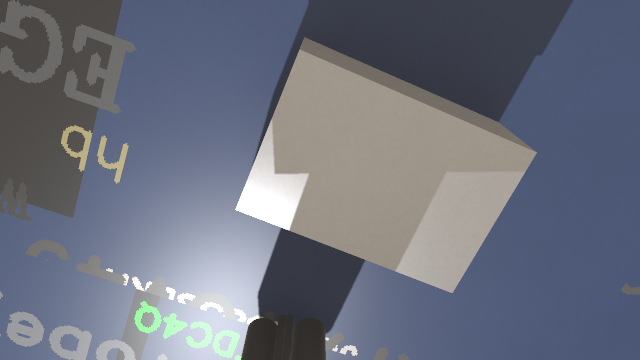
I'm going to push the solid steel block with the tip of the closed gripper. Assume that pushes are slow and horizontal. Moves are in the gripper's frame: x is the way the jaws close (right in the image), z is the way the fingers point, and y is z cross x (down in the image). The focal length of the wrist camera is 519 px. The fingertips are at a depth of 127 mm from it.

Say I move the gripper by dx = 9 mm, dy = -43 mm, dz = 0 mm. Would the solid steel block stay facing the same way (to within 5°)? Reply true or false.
false

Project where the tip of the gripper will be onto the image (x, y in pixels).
[323, 176]

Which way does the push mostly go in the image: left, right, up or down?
up

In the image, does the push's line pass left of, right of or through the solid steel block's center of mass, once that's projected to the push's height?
Left of it
